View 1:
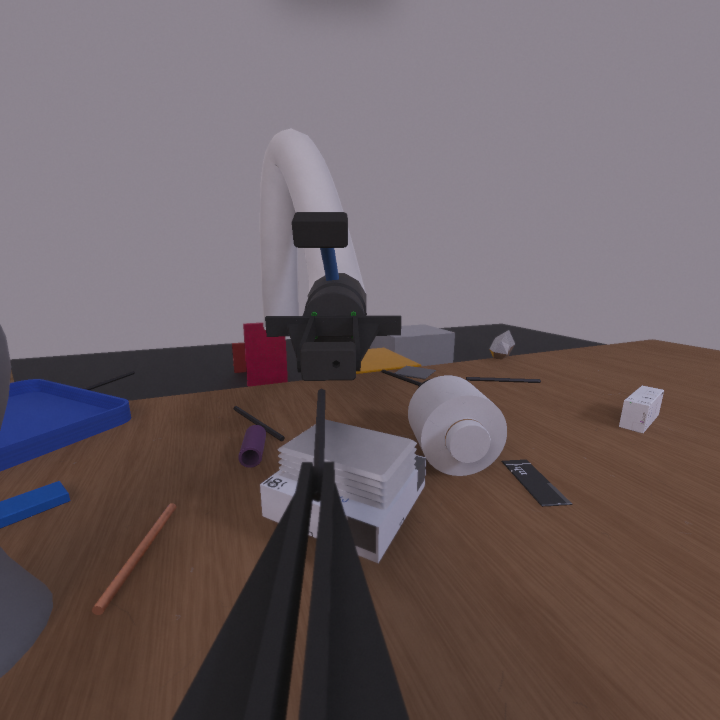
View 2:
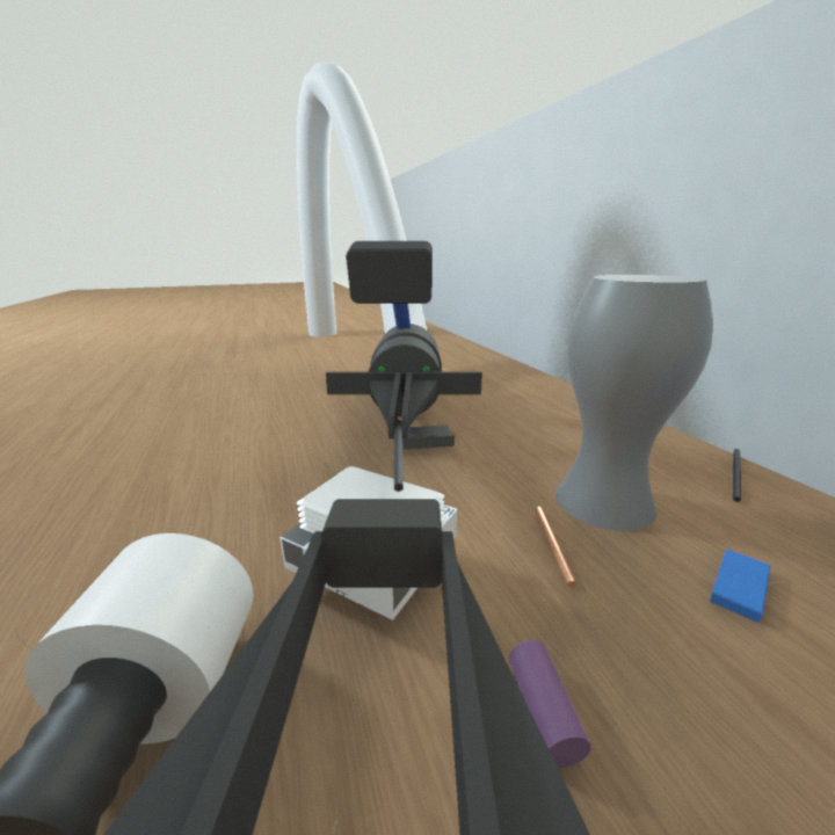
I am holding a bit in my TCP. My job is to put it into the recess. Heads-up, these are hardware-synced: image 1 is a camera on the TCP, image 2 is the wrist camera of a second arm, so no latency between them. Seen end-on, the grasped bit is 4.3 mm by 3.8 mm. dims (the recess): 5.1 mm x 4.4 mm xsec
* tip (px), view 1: [321, 392]
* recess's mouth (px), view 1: [336, 364]
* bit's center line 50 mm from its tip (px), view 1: [319, 446]
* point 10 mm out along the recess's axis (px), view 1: [335, 370]
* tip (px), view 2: [398, 487]
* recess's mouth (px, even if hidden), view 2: [371, 523]
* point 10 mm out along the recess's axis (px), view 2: [375, 506]
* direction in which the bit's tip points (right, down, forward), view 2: [0.05, 0.31, -0.95]
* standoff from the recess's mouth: 31 mm
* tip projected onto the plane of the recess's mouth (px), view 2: [393, 535]
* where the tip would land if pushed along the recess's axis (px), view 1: [324, 371]
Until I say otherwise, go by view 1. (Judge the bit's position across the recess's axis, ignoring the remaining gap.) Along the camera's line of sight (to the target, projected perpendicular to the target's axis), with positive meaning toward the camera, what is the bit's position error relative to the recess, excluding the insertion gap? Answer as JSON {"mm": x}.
{"mm": -5}
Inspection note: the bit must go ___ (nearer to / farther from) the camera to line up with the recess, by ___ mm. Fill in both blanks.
Nearer to, 5 mm
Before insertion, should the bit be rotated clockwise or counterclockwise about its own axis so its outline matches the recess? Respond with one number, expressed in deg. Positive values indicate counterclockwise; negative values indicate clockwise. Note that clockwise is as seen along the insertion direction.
0
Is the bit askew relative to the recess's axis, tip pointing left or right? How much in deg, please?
left, 3°
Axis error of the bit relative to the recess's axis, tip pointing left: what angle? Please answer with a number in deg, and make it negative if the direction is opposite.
3
